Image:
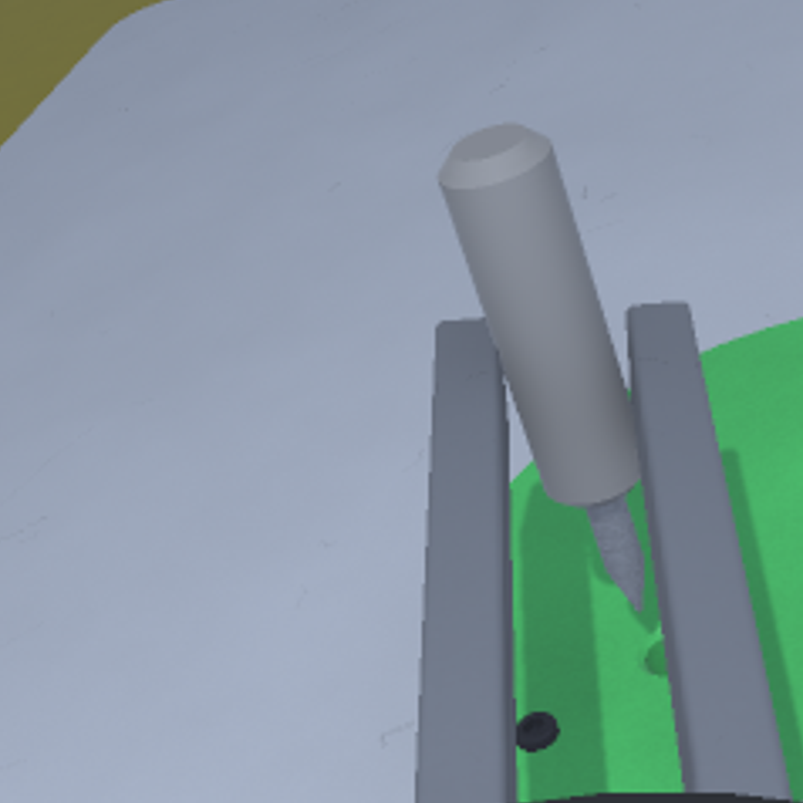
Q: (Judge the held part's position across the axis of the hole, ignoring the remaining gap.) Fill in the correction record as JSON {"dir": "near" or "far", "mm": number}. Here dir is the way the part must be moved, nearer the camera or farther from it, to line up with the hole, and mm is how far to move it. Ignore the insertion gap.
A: {"dir": "far", "mm": 2.6}
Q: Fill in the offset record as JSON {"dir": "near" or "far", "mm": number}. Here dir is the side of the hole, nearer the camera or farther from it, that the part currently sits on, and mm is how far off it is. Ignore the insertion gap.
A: {"dir": "near", "mm": 2.6}
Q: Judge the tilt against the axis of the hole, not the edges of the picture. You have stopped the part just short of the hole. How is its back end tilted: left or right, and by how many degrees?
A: Right, 3°
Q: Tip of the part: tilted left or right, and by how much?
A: Left by 3°
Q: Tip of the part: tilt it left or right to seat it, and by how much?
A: Right by 3°
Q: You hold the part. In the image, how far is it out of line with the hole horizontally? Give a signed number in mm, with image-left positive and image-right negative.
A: +2.0 mm
